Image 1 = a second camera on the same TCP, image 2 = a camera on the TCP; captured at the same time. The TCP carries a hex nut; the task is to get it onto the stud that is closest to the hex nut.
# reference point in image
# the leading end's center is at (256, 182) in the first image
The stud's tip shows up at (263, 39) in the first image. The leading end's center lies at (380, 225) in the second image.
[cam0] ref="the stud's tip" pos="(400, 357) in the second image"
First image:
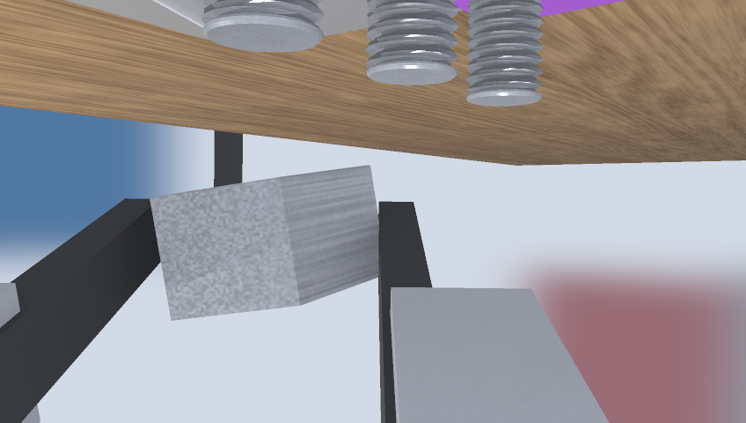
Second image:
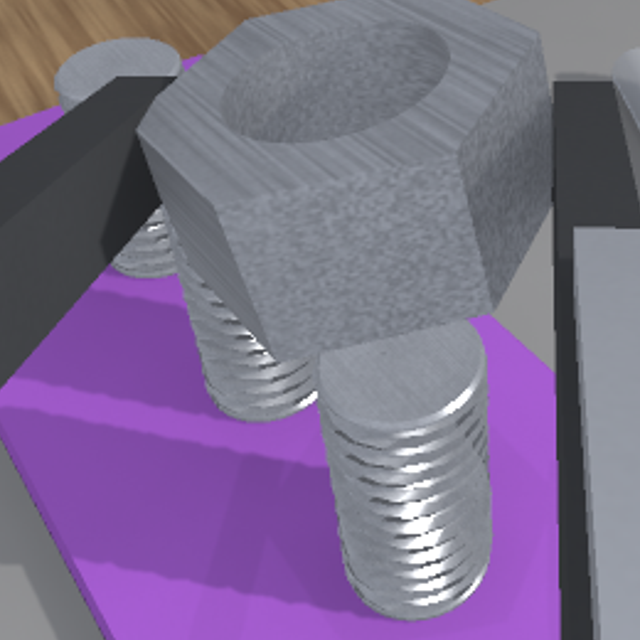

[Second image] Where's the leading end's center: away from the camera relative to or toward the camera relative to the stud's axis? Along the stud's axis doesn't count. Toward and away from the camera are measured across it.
Toward

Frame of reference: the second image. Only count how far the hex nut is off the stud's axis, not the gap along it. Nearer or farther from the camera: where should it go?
farther

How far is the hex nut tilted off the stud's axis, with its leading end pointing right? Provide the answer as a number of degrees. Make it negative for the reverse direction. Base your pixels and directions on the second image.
9

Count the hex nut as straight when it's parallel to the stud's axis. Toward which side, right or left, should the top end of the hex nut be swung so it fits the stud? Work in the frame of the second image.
right

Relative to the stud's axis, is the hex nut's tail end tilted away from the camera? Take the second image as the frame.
Yes

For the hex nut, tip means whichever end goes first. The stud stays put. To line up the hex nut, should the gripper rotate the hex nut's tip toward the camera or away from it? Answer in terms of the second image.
Rotate the tip 4° away from the camera.

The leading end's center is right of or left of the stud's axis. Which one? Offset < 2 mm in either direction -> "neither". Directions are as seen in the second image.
neither

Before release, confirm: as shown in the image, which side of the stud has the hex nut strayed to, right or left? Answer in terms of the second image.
Left
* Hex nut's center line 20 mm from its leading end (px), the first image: (273, 286)
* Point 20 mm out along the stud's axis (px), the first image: (262, 141)
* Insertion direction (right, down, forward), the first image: [0.01, -1.00, -0.02]
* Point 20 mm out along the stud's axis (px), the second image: (390, 247)
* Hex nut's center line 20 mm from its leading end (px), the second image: (336, 79)
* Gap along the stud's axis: 28 mm
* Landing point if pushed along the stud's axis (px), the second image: (397, 388)
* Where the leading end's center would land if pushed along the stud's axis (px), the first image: (257, 31)
